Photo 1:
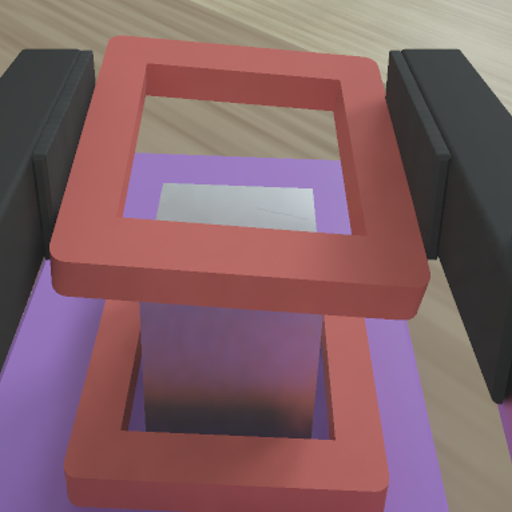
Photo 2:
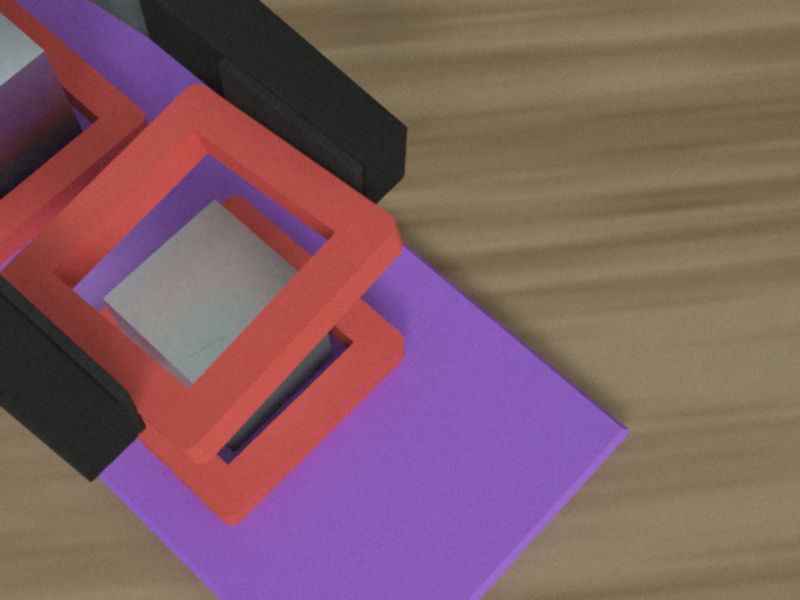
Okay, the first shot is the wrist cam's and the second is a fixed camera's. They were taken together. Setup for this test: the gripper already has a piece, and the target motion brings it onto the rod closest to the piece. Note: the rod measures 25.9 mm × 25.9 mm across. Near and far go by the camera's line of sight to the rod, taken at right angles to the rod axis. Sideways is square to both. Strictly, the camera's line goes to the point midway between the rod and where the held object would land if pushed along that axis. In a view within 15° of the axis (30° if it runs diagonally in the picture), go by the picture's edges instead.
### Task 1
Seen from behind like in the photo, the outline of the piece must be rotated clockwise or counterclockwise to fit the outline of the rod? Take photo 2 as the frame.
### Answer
clockwise
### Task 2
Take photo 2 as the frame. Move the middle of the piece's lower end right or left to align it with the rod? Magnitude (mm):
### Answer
left, 0.4 mm
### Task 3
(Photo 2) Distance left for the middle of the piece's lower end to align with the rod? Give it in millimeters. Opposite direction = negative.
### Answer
0.4
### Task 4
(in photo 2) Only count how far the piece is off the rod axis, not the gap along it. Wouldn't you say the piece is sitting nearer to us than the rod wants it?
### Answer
Yes
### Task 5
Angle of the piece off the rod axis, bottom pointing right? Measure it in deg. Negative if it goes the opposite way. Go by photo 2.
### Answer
7.7
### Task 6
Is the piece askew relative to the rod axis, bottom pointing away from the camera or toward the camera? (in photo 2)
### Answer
toward
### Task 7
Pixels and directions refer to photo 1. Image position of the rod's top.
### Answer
(234, 238)
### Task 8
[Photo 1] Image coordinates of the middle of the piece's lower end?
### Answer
(238, 172)
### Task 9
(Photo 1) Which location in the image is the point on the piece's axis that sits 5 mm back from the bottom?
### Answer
(242, 148)
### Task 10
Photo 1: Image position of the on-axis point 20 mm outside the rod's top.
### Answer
(237, 131)
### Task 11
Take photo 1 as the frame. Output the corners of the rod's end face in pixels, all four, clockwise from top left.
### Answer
(163, 182), (312, 188), (323, 308), (139, 300)
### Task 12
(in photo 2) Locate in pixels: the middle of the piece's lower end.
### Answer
(205, 272)
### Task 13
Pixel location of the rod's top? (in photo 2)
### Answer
(211, 294)
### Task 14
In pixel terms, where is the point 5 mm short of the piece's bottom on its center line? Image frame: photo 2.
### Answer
(195, 258)
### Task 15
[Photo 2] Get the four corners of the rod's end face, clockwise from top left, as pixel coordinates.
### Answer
(102, 298), (214, 199), (320, 290), (207, 397)
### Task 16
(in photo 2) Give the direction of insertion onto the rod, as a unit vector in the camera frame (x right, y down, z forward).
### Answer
[0.02, 0.41, 0.91]
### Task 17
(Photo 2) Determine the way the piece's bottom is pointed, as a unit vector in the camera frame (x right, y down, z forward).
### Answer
[0.18, 0.44, 0.88]
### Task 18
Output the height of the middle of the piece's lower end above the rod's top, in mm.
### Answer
11.4 mm
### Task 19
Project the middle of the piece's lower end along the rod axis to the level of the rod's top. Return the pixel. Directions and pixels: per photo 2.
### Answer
(216, 302)
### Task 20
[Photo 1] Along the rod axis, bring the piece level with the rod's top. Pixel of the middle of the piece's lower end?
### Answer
(237, 231)
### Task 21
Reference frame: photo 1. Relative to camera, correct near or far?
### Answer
Near
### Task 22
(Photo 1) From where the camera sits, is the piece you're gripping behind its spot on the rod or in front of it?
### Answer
Behind
